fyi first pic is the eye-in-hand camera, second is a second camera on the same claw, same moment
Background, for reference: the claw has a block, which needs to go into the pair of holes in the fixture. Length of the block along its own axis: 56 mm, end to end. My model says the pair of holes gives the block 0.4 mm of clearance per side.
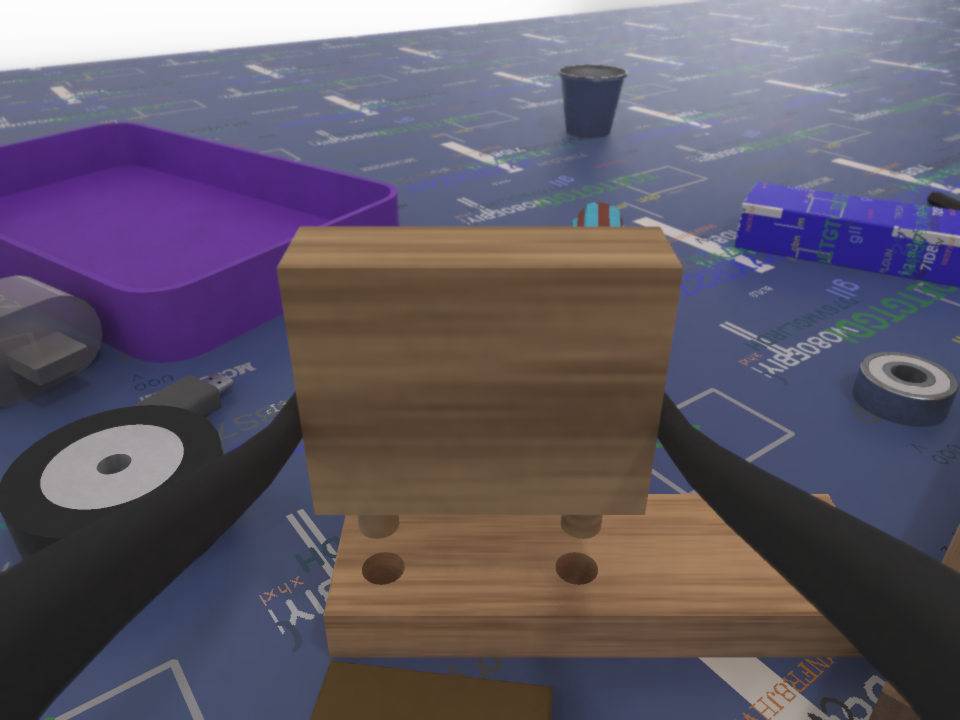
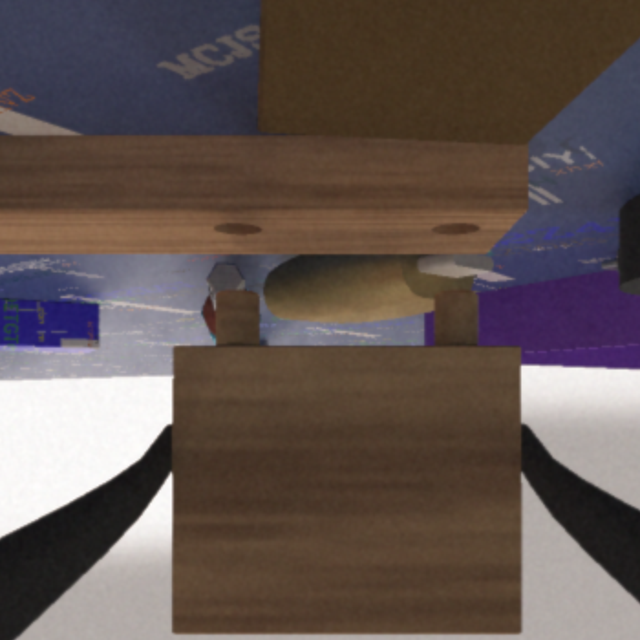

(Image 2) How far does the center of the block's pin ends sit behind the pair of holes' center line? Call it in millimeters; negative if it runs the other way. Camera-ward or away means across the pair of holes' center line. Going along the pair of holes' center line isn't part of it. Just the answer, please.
0.0
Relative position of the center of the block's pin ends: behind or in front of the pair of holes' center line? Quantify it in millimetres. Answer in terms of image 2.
0.0 mm
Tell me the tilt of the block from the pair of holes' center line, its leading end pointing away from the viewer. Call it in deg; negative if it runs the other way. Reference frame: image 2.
0
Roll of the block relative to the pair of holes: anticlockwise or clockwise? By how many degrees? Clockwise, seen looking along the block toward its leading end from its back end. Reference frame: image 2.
0 degrees
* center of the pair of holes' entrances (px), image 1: (479,568)
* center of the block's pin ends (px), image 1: (479,526)
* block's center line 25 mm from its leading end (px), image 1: (479,415)
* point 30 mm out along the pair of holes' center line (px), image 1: (479,443)
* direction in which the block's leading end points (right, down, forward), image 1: [0.00, 0.85, 0.52]
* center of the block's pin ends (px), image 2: (346,292)
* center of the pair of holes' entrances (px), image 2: (346,229)
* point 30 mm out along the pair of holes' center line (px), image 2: (346,405)
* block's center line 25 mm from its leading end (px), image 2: (346,440)
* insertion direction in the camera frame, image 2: [0.00, -1.00, 0.01]
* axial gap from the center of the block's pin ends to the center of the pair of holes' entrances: 10.8 mm
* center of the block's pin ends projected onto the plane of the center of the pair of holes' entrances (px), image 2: (346,229)
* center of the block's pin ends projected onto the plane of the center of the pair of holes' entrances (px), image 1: (479,568)
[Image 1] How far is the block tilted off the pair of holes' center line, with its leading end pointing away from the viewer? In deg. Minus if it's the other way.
0
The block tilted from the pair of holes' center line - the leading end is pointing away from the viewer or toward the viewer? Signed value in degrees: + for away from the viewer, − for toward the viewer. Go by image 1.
0
